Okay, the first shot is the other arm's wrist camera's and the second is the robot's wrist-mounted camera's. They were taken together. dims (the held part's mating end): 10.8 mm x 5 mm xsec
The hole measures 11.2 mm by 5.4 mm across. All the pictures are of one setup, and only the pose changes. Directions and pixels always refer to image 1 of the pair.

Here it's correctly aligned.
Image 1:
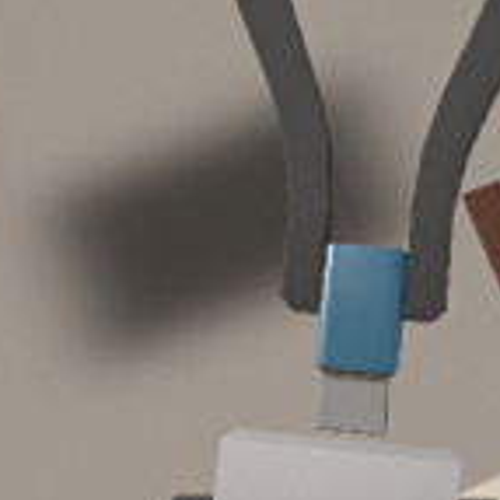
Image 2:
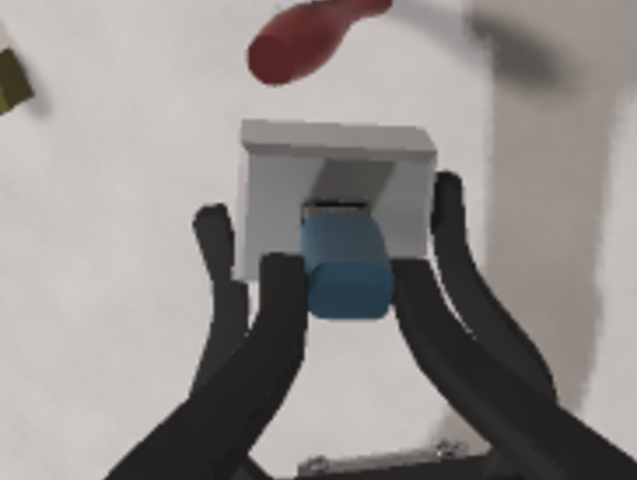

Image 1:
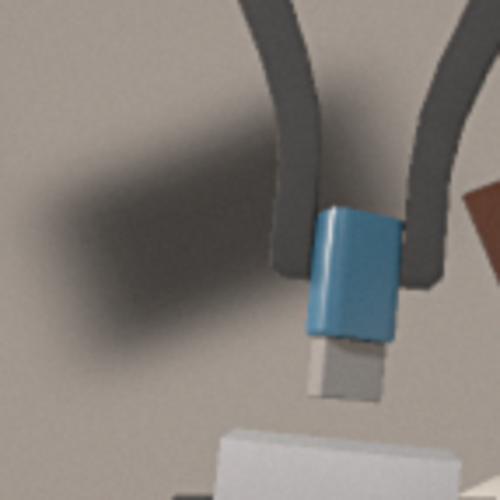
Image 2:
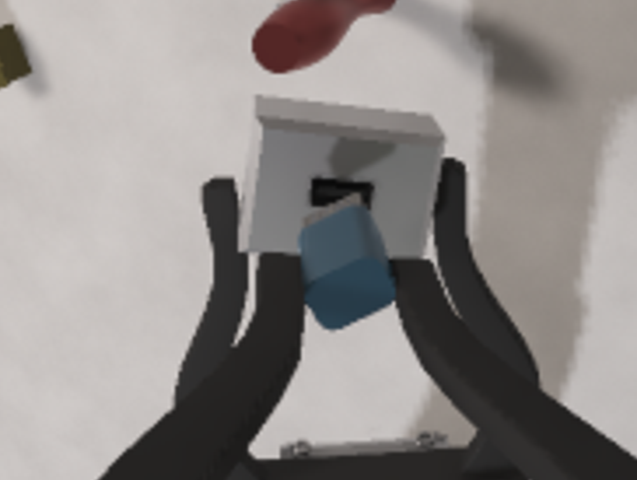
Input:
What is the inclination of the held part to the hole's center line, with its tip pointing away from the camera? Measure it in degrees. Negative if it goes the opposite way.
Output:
+2
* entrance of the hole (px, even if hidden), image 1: (349, 441)

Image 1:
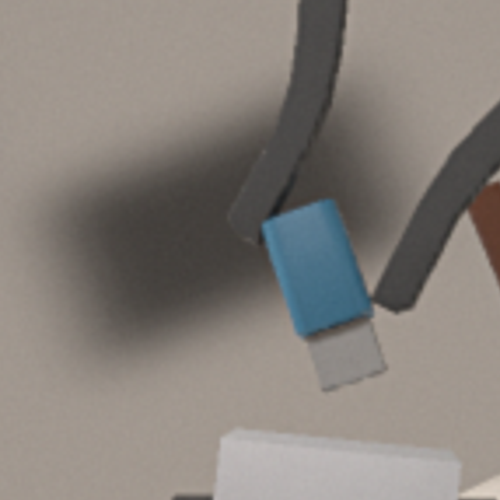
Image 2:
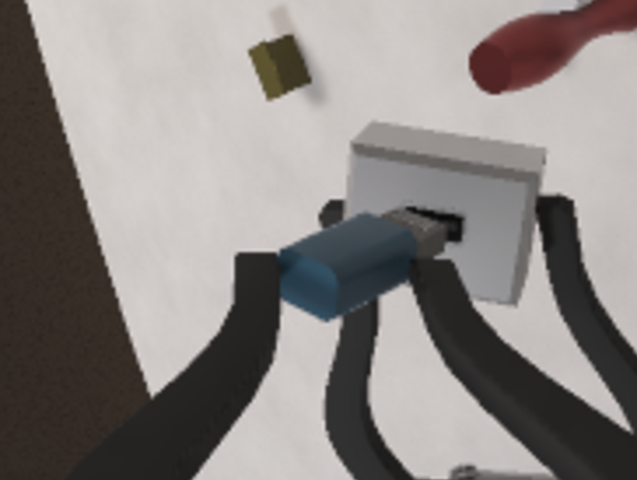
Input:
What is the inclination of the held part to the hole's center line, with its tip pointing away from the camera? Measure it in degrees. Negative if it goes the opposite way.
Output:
-1
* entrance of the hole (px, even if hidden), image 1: (349, 441)

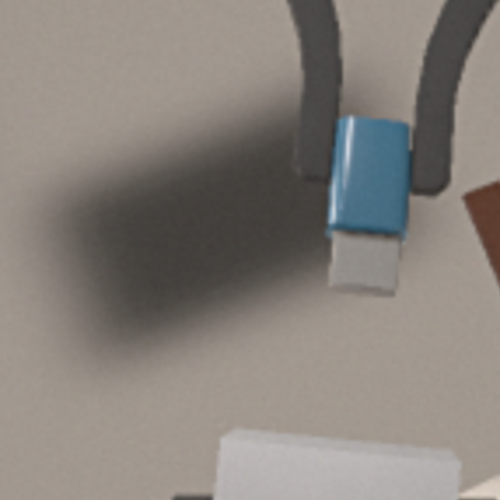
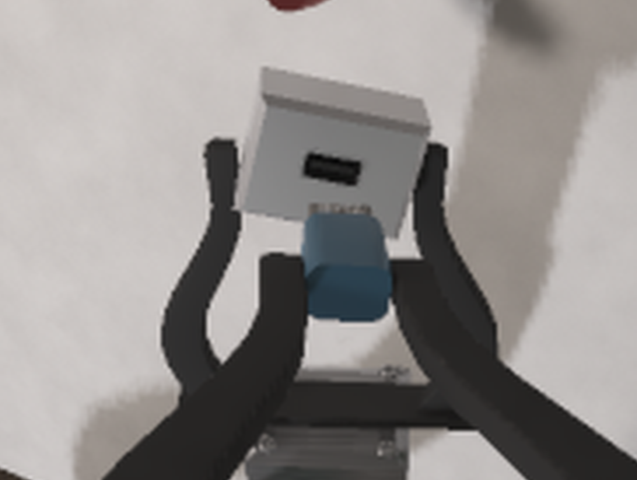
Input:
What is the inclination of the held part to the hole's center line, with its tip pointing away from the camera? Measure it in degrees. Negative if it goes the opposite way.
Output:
-6
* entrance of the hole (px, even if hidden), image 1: (349, 441)

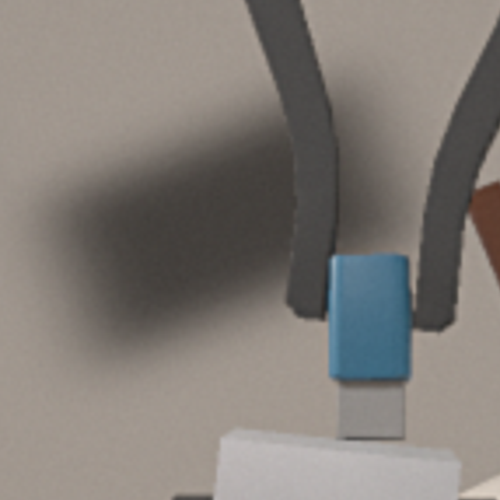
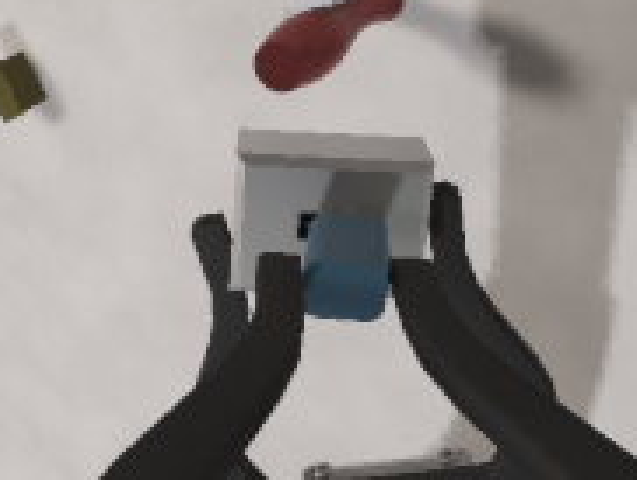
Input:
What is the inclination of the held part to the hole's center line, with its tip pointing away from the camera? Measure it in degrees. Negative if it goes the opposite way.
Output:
0
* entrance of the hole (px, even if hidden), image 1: (349, 441)
